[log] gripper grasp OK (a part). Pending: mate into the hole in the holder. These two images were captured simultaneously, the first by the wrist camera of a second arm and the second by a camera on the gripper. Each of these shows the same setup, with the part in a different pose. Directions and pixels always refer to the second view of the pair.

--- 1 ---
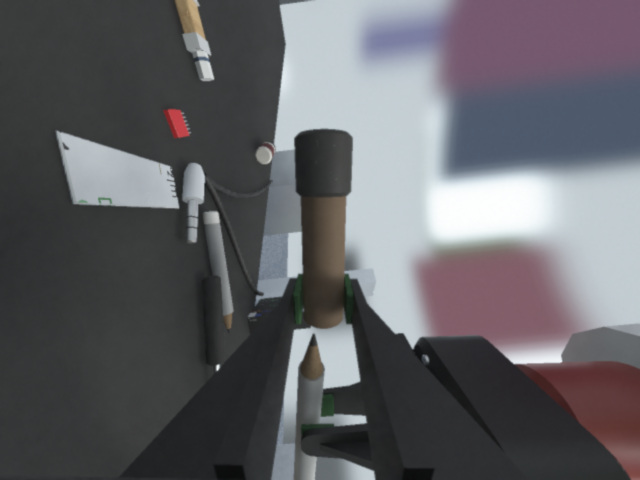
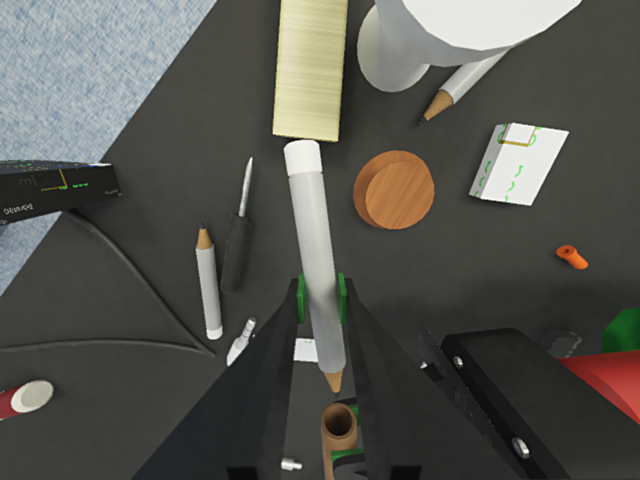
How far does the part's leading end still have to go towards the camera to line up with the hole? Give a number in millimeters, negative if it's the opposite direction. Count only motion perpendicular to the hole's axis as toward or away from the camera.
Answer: +3.7

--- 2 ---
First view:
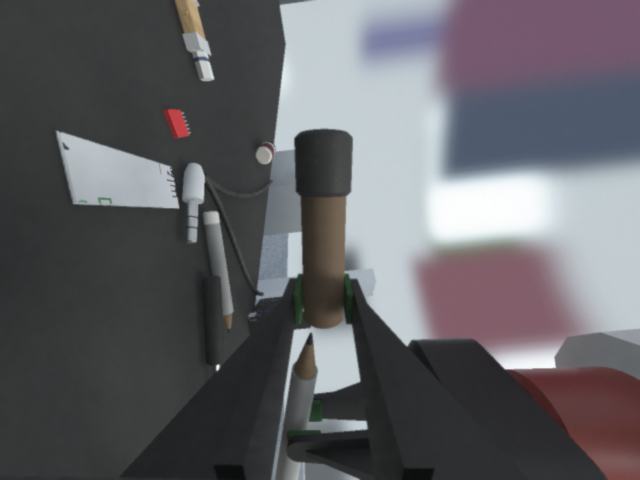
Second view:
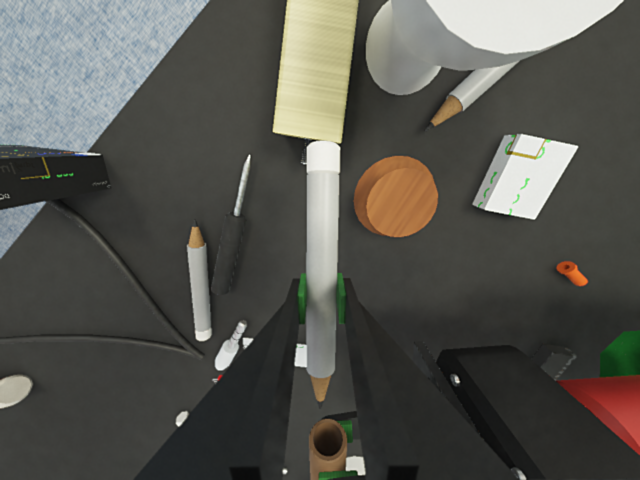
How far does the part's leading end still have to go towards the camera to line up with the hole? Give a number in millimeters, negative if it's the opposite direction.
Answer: +4.9
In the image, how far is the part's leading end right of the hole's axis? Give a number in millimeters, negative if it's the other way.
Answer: -3.0

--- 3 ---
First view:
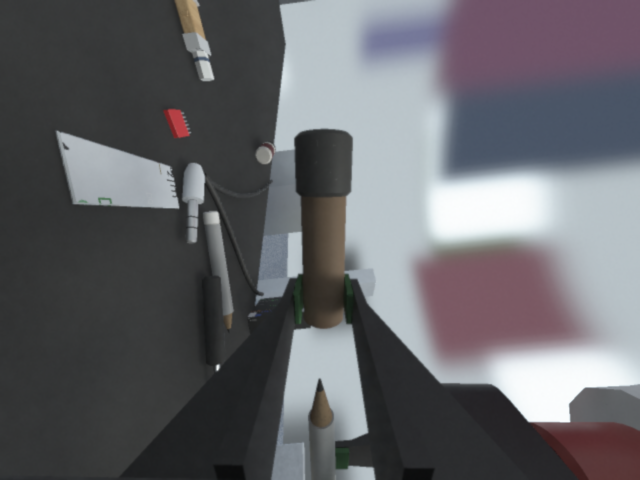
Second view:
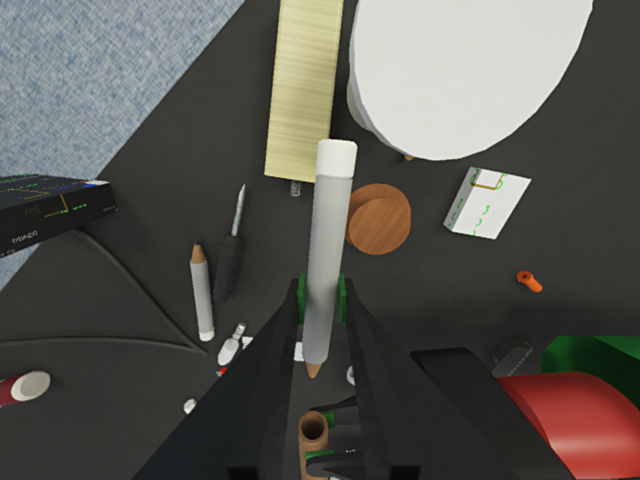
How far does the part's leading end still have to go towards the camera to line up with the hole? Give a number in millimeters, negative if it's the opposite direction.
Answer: +1.5
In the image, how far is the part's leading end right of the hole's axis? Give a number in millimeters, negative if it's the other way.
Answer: +0.2

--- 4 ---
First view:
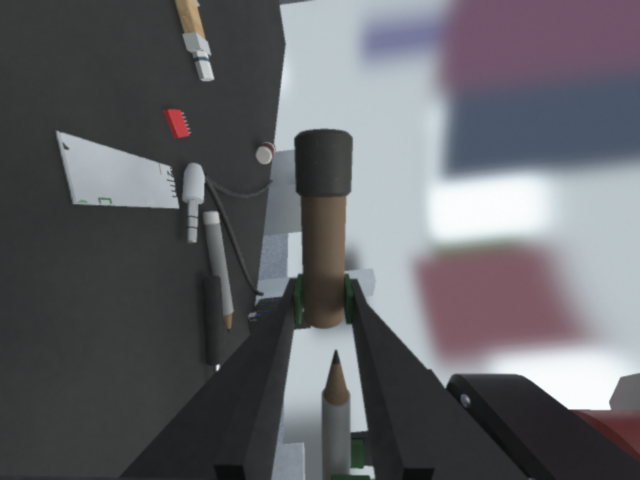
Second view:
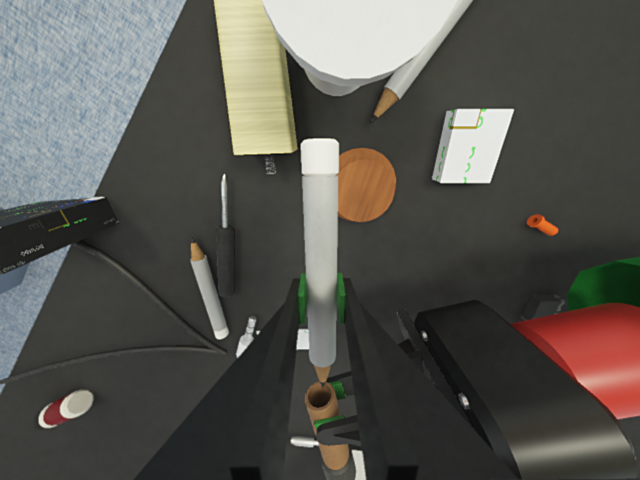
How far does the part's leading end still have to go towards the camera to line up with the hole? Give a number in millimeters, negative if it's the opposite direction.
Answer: -5.6
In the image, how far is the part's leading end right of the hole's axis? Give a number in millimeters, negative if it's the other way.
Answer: +2.5

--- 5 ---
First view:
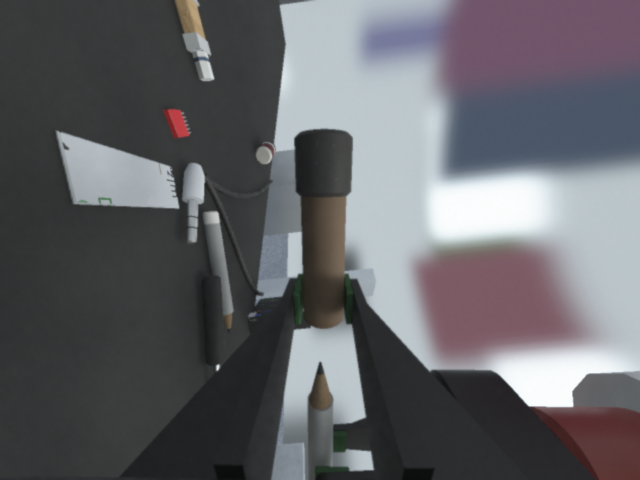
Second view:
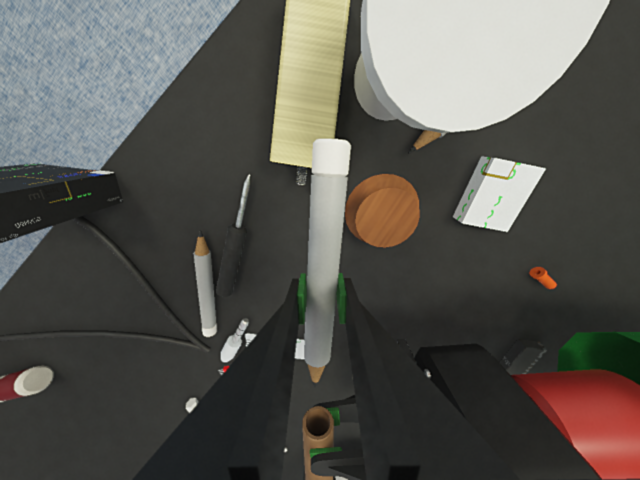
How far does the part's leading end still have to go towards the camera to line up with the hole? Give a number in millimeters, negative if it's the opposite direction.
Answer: +1.3
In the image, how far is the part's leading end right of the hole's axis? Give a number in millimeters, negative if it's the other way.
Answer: -1.0

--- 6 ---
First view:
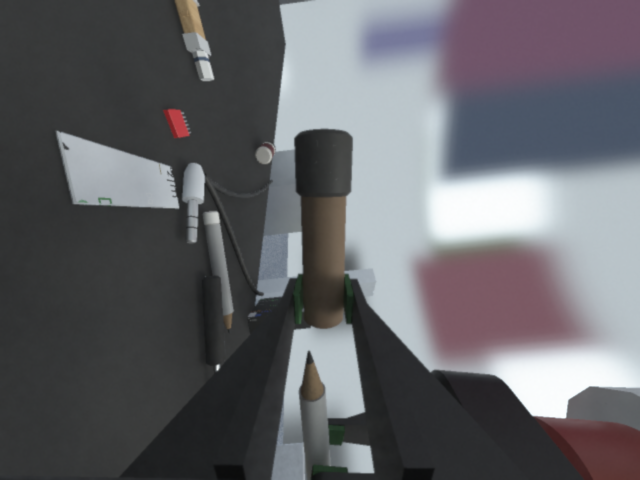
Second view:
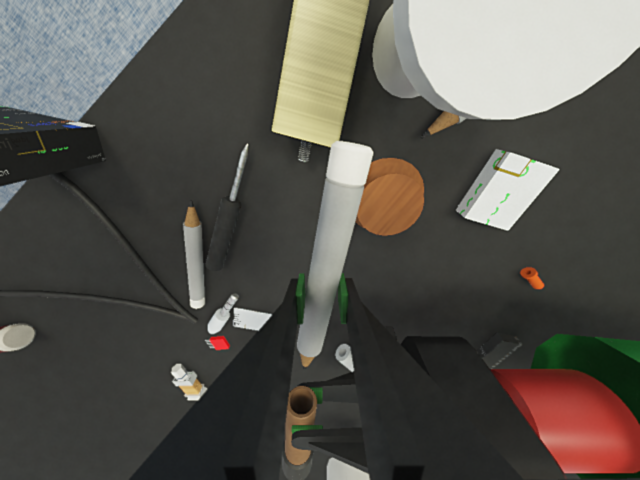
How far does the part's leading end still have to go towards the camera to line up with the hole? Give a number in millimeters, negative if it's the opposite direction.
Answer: +5.8
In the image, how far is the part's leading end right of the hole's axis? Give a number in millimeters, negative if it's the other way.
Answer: +0.1
